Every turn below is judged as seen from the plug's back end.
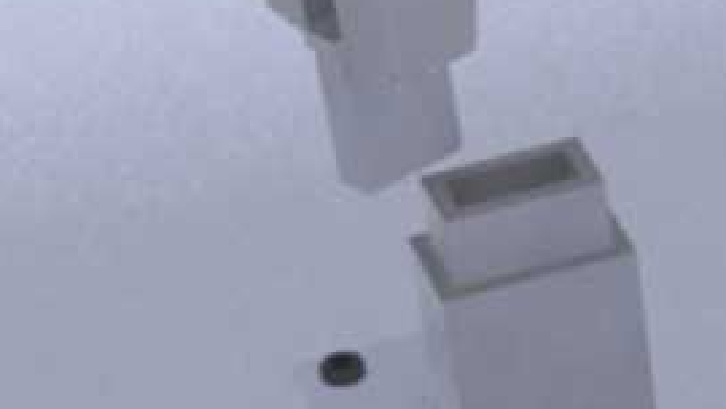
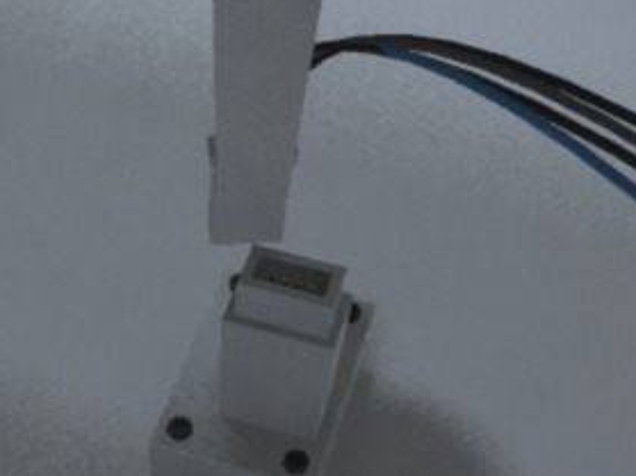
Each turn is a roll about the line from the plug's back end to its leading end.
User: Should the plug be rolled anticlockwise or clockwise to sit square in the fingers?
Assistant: Clockwise

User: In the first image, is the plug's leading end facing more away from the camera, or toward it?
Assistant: Away
